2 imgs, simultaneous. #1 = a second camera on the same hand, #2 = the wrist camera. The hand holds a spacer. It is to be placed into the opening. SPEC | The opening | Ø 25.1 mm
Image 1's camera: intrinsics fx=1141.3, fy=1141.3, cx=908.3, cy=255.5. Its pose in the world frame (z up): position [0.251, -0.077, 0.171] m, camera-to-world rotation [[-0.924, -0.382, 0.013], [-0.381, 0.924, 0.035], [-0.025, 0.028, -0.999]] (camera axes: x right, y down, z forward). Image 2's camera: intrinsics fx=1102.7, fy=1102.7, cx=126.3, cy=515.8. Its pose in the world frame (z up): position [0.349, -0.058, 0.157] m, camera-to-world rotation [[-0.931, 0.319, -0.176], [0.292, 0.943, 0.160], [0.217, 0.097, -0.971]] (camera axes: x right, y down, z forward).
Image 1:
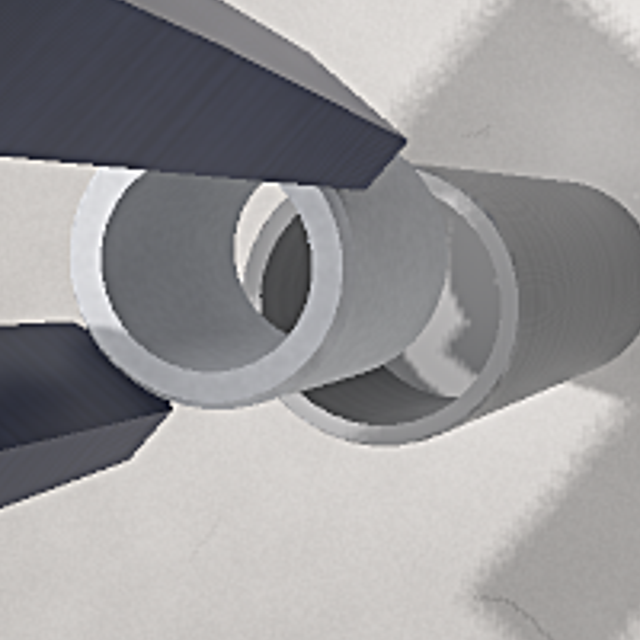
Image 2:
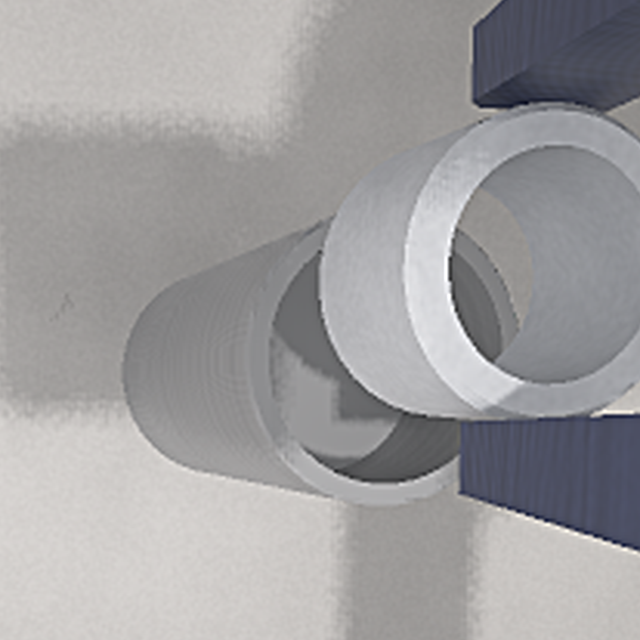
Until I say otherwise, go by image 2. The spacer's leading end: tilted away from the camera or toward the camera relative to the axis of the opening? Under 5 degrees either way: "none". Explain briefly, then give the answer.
Leading end at [444, 281]
10 mm back along its center line: [509, 272]
If it were straight, that would be at [510, 267]
The difference has a component of 1.0 px toward the camera
At about 11.86 px/mm, that's 1.0 / 11.86 = 0.1 mm
Its tail end leans asin(0.1 / 10) = 1° that way, so its leading end points away from the camera
Answer: none
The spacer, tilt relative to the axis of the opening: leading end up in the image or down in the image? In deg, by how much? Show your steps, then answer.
Leading end at [444, 281]
10 mm back along its center line: [509, 272]
If it were straight, that would be at [510, 267]
The difference has a component of 5.3 px down in the image
At about 13.29 px/mm, that's 5.3 / 13.29 = 0.4 mm
Its tail end leans asin(0.4 / 10) = 2° that way, so its leading end points up in the image
Answer: Up, 2 degrees
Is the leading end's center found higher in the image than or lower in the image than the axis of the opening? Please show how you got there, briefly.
Leading end at [444, 281], opening at [388, 357]
Gap along the axis ≈ 14.5 mm
Pushed straight in, it lands at [371, 297]
Its miss has a component of 61.5 px up in the image
Scale that way ≈ 10.27 px/mm
Offset = 61.5 / 10.27 = 6.0 mm
Answer: Higher
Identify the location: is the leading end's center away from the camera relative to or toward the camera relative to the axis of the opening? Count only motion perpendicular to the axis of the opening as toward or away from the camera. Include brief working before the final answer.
Image 2: leading end at [444, 281], opening at [388, 357]
Image 1: leading end at [324, 252], opening at [380, 304]
Let g be the gap along the axis, d the offset away from image 2's camera, and s the offset downward in image 2
s ≈ -6.0 mm
In image 2 it looks 5.1 mm out along the axis: 0.44 g + 0.9 d + 0.05 s = 5.1
In image 1 it looks 3.9 mm out along the axis: 0.45 g - 0.7 d + 0.56 s = 3.9
Solving: g = 14.5 mm, d = -1.1 mm
Answer: Toward
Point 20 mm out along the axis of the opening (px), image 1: [265, 320]
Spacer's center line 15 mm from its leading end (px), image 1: [214, 262]
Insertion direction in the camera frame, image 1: [0.03, -0.03, 1.00]
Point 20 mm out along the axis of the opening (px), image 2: [498, 346]
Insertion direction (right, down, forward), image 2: [-0.22, -0.10, 0.97]
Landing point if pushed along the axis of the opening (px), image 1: [400, 248]
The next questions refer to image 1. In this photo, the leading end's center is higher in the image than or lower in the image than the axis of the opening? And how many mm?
Higher, 5.5 mm
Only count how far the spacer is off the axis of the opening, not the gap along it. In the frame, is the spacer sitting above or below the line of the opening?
Above
